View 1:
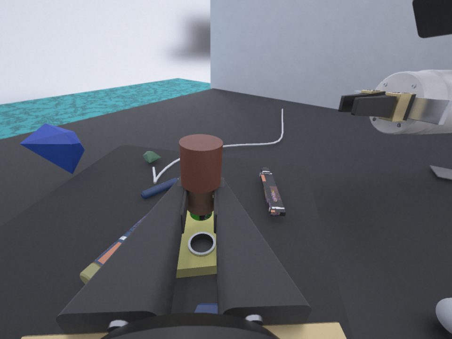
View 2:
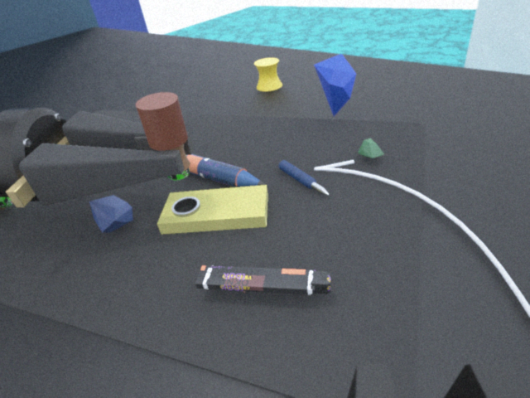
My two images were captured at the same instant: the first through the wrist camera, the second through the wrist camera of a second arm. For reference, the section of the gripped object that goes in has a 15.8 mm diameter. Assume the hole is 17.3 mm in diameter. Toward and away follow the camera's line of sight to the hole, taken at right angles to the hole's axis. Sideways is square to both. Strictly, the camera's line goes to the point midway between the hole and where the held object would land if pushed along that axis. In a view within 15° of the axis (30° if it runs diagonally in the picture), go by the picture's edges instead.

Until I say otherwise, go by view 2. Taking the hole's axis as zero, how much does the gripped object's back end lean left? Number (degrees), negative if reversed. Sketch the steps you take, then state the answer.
Lower end at (178,173)
50 mm back along its center line: (158,105)
If it were straight, that would be at (155,104)
The difference has a component of 2.0 px right
At about 1.7 px/mm, that's 2.0 / 1.7 = 1.2 mm
Its back end leans asin(1.2 / 50) = 1° that way, so its lower end points left
So: -1
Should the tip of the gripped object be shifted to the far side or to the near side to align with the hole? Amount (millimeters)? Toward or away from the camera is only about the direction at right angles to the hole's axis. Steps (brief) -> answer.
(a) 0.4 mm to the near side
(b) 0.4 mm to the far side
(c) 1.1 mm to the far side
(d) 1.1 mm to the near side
View 2: lower end at (178,173), hole at (185,205)
View 1: lower end at (201,213), hole at (201,242)
Let g be the gap along the axis, d the offset away from view 2's camera, and s the offset to the right in view 2
s ≈ 2.1 mm
In view 2 it looks 22.2 mm out along the axis: 0.82 g + 0.57 d = 22.2
In view 1 it looks 0.2 mm across the axis (right is positive): -0.92 d - 0.39 s = 0.2
Solving: g = 27.8 mm, d = -1.1 mm
So: c
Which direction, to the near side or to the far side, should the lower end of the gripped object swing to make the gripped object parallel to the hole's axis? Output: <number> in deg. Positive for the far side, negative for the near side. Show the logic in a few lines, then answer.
If it were straight, the gripped object would be seen about 60° from end-on
It's seen about 58° from end-on
Its back end leans 60 - 58 = 2° to the near side, so its lower end points to the far side
So: -2
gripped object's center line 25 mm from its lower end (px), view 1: (201,183)
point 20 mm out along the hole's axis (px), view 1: (201,223)
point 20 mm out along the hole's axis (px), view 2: (178,183)
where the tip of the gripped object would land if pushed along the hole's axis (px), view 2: (188,205)
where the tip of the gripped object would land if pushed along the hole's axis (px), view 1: (202,239)
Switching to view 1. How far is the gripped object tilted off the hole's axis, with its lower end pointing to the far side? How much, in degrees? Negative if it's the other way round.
-2
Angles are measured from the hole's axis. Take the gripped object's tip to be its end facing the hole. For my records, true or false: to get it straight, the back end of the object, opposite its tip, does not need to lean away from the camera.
True
